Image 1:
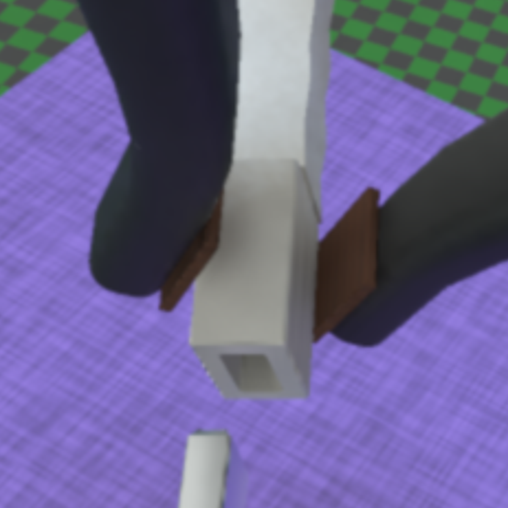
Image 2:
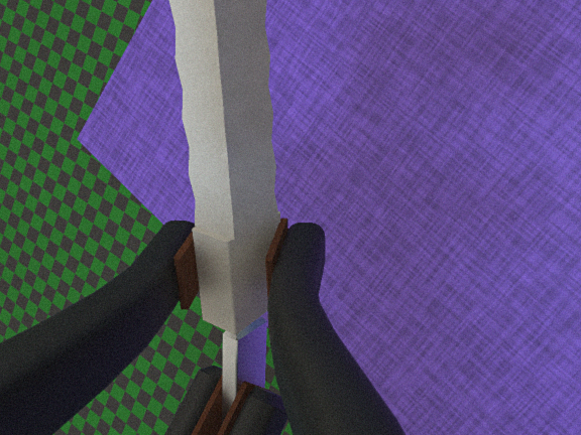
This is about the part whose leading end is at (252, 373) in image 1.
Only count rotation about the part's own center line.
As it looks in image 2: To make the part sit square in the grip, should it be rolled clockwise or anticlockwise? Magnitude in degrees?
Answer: anticlockwise, 31°
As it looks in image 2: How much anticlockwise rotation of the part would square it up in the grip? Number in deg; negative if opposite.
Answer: 31
